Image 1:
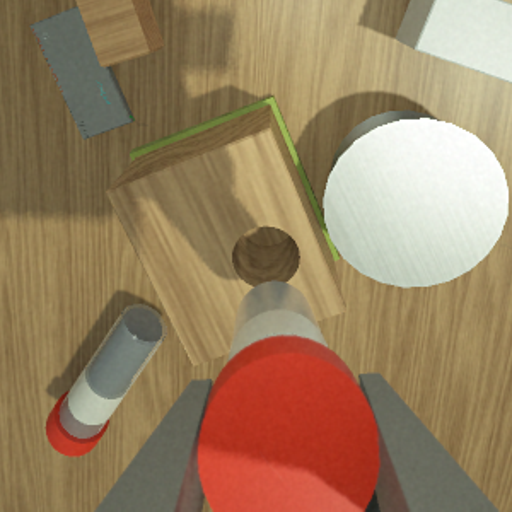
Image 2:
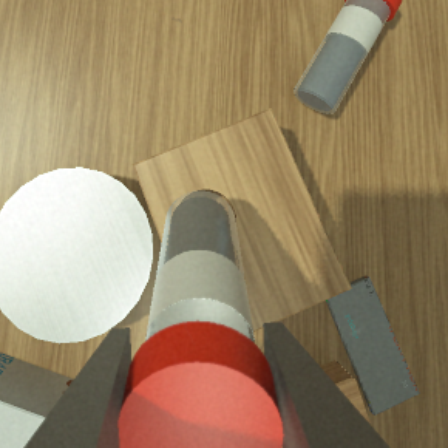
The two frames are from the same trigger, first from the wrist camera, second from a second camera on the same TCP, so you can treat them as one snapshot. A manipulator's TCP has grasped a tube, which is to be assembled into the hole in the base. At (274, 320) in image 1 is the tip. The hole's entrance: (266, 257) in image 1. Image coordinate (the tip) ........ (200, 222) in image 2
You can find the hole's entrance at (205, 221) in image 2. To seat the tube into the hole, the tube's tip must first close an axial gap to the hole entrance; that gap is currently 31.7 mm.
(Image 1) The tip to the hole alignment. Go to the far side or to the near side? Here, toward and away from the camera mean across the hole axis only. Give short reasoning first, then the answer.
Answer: Tip at (274, 320), hole at (266, 257)
Gap along the axis ≈ 31.7 mm
Pushed straight in, it lands at (273, 265)
Its miss has a component of 7.6 px to the far side
Scale that way ≈ 2.49 px/mm
Offset = 7.6 / 2.49 = 3.1 mm
Answer: Near side
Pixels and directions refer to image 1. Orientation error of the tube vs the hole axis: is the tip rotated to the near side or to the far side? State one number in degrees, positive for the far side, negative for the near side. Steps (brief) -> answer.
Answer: If it were straight, the tube would be seen about 36° from end-on
It's seen about 14° from end-on
Its tail end leans 36 - 14 = 22° to the near side, so its tip points to the far side
Answer: +22
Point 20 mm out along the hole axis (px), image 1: (265, 289)
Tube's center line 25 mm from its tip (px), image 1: (277, 347)
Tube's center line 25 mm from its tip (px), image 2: (200, 266)
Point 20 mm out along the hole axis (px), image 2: (207, 227)
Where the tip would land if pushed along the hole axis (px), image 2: (198, 213)
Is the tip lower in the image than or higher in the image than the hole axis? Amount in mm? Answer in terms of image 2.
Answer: 3.1 mm higher
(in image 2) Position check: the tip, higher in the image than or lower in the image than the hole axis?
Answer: Higher
